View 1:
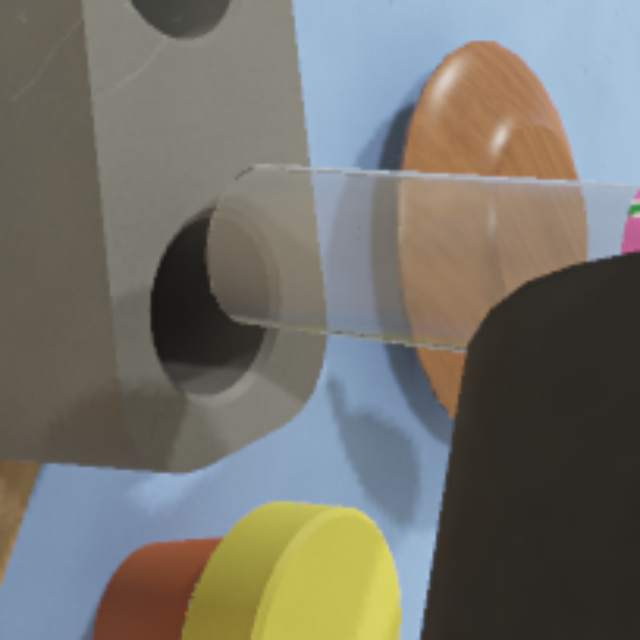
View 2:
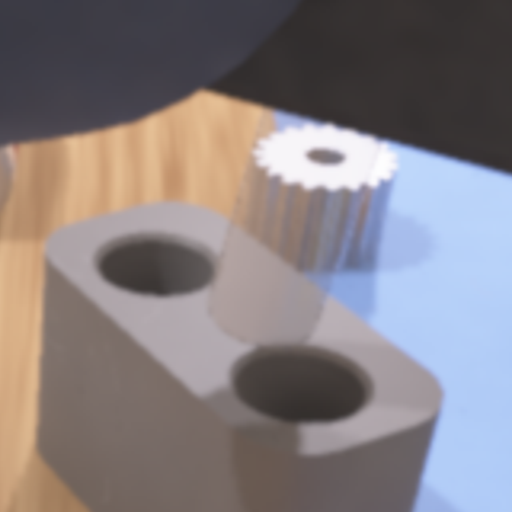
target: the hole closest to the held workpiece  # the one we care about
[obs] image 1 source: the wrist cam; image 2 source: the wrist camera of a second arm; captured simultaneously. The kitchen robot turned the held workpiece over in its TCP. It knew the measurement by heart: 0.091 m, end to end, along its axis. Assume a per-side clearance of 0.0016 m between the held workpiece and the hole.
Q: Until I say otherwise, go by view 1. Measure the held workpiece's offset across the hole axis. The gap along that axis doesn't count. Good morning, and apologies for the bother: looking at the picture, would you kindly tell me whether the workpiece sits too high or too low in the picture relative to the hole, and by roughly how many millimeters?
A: Too high, by 6.8 mm
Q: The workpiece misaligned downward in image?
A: No
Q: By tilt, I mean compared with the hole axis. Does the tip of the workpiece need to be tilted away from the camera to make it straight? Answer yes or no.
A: yes
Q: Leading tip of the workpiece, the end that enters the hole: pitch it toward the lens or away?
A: Away
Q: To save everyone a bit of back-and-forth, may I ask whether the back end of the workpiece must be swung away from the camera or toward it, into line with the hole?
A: Toward
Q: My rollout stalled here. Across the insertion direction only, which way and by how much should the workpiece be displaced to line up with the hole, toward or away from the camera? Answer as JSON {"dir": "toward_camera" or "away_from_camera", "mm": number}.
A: {"dir": "away_from_camera", "mm": 5.2}
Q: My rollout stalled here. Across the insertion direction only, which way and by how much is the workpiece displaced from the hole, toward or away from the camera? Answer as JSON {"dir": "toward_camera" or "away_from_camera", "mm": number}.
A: {"dir": "toward_camera", "mm": 5.2}
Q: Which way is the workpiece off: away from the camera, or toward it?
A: toward
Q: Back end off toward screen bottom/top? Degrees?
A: Toward screen bottom, 6°
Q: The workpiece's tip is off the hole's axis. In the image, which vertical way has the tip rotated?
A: Up
